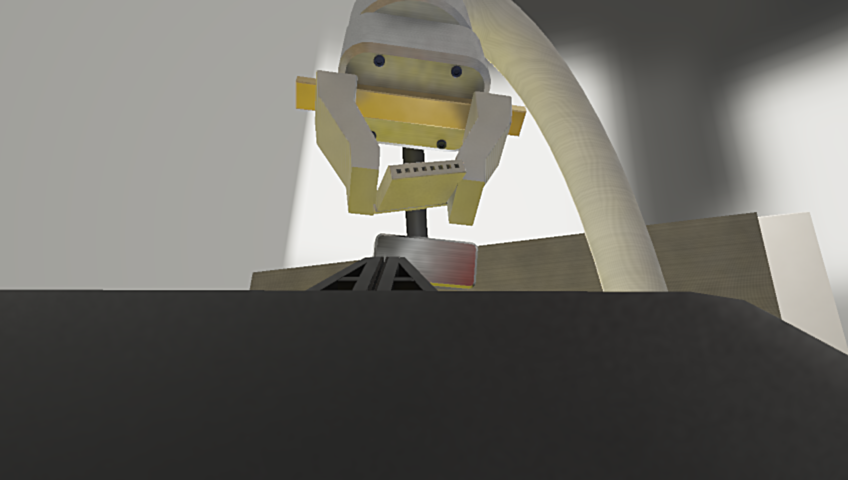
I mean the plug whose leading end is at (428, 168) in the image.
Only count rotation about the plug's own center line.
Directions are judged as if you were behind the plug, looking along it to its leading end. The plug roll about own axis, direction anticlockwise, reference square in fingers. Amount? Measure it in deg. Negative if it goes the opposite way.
-18.0
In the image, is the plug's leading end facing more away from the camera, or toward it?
Toward
